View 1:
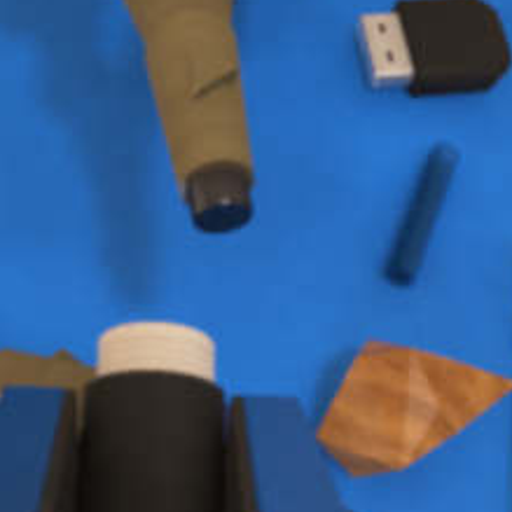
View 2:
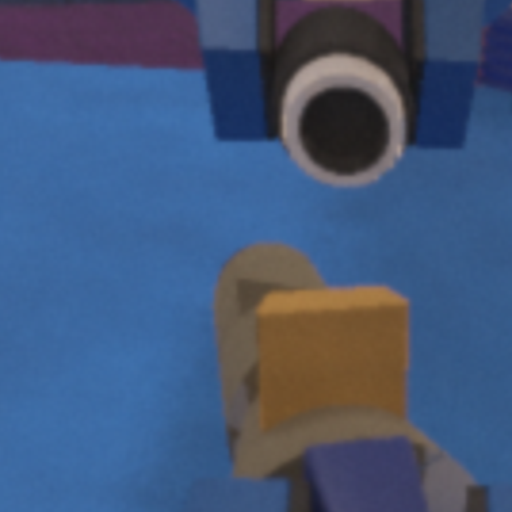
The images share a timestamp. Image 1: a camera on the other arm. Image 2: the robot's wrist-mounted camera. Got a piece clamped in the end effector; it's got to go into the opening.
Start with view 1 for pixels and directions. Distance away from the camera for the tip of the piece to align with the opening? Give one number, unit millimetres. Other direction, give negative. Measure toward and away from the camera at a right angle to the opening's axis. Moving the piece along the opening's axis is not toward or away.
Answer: -9.1
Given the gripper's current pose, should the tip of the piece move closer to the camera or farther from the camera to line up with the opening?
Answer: closer
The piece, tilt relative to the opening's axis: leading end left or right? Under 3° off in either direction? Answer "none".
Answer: right
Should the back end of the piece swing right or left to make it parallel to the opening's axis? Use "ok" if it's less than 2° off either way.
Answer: right
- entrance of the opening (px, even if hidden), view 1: (157,342)
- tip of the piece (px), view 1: (223,218)
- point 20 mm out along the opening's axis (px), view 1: (162,198)
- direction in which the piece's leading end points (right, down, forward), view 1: [0.18, 0.95, -0.26]
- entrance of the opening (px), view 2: (344,131)
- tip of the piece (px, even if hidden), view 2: (262,283)
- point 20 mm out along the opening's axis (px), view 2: (347,195)
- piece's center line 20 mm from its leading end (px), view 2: (295,378)
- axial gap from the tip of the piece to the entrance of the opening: 22.7 mm
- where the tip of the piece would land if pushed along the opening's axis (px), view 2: (269,201)
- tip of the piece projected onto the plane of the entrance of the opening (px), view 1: (221,368)
